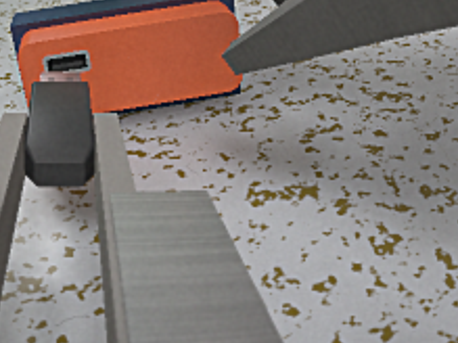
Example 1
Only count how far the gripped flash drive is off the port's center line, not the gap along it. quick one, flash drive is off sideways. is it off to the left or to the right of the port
to the left
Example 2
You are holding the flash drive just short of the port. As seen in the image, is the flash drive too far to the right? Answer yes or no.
No
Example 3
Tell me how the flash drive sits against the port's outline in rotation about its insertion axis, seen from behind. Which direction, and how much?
Clockwise, 10 degrees
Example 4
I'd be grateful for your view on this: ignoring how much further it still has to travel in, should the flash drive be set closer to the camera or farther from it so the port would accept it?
closer
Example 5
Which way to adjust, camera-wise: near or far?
Near.
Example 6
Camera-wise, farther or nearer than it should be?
Farther
